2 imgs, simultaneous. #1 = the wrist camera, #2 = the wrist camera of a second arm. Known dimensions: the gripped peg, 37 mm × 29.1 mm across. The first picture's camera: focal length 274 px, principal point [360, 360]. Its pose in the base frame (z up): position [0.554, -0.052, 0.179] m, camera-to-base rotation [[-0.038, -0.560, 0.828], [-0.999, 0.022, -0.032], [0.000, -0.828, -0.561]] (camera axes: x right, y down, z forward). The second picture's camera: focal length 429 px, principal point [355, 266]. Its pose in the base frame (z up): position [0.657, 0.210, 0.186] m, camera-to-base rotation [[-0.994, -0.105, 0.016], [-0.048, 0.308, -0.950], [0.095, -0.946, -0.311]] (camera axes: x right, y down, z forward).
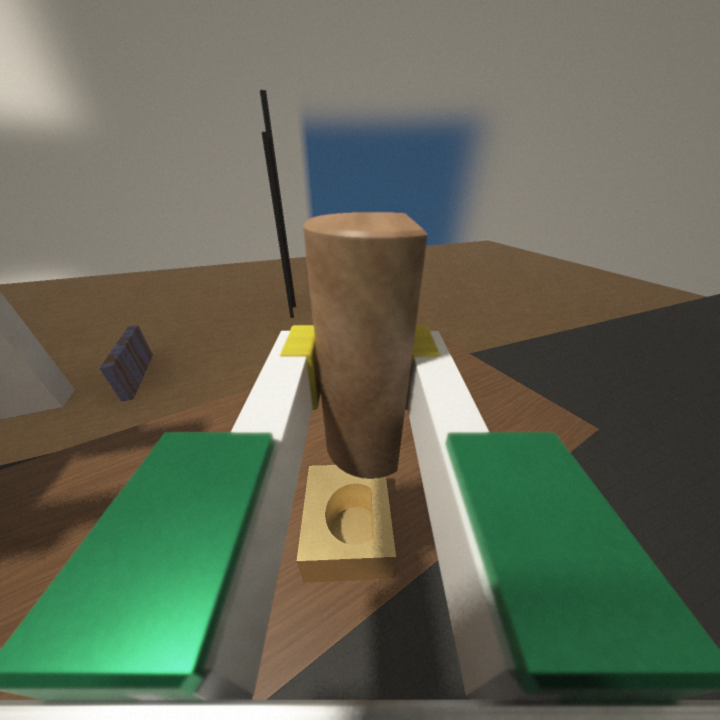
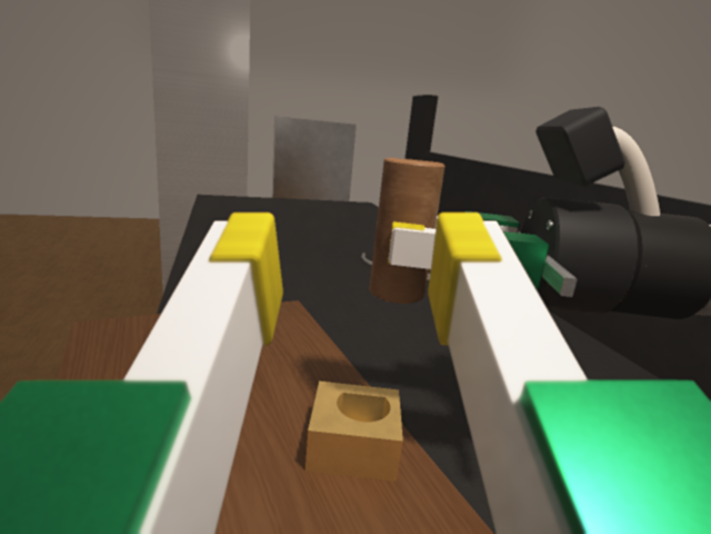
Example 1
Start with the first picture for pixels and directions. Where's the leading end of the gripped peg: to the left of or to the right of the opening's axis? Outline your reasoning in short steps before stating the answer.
Tip at [369, 441], opening at [355, 511]
Gap along the axis ≈ 85.0 mm
Pushed straight in, it lands at [366, 533]
Its miss has a component of 11.3 px to the right
Scale that way ≈ 1.59 px/mm
Offset = 11.3 / 1.59 = 7.1 mm
Final answer: right
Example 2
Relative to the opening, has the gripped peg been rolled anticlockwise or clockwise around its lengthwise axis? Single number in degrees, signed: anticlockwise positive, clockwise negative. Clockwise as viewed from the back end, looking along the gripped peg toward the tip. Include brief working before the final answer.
Across its tip, its midline runs from [337, 441] to [400, 441]
Matched to the opening, that would run from [337, 442] to [400, 440]
So it's rolled about 2° clockwise
Final answer: -2
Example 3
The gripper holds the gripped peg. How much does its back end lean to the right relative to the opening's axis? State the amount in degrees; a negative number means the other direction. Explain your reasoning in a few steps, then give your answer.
Tip at [369, 441]
50 mm back along its center line: [371, 341]
If it were straight, that would be at [371, 341]
The difference has a component of 0.0 px to the right
At about 3.01 px/mm, that's 0.0 / 3.01 = 0.0 mm
Its back end leans asin(0.0 / 50) = 0° that way
Final answer: 0
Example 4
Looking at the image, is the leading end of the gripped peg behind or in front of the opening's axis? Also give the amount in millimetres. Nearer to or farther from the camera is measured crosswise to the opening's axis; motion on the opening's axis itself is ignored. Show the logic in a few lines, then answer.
The first picture: tip at [369, 441], opening at [355, 511]
The second picture: tip at [396, 293], opening at [363, 404]
Let g be the gap along the axis, d the offset away from the first picture's camera, and s the offset to the right in the first picture
s ≈ 7.1 mm
In the first picture it looks 26.6 mm out along the axis: 0.45 g + 0.89 d - 0.03 s = 26.6
In the second picture it looks 73.3 mm out along the axis: 0.81 g + 0.58 s = 73.3
Solving: g = 85.4 mm, d = -13.1 mm
Final answer: in front, 13.1 mm
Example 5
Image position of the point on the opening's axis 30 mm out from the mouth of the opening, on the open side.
[354, 485]
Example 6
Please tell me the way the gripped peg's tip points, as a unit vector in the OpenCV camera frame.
[0.00, 0.83, 0.56]
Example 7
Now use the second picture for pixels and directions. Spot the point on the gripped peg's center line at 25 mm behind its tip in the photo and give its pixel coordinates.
[401, 257]
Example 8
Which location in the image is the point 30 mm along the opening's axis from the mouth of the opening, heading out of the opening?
[368, 367]
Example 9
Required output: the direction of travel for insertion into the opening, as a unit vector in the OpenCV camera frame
[-0.09, 0.95, 0.31]
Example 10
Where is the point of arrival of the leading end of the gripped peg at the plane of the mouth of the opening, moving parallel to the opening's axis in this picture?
[382, 400]
